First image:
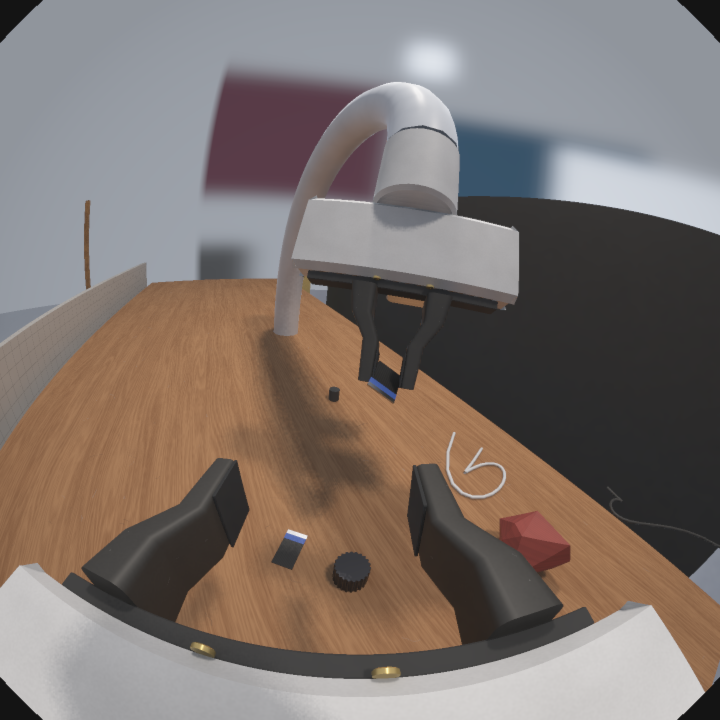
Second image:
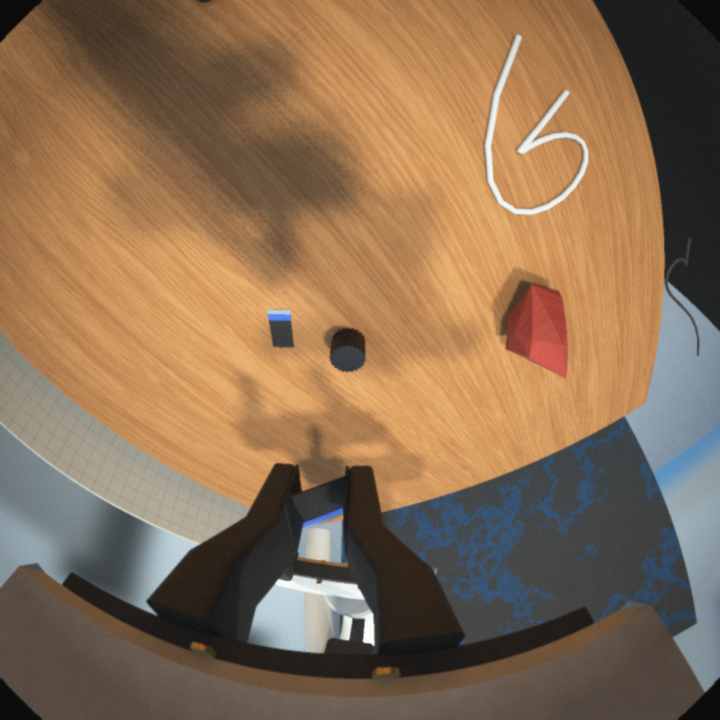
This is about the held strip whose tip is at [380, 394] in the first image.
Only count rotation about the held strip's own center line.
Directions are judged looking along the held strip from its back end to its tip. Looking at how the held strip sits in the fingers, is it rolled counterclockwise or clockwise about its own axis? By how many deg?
Counterclockwise, 27°
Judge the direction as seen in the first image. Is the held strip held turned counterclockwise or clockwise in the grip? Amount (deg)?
Clockwise, 27°
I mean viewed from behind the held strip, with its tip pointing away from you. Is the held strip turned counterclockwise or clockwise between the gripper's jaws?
Counterclockwise
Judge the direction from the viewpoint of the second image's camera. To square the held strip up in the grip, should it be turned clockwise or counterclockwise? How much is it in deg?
Clockwise, 27°
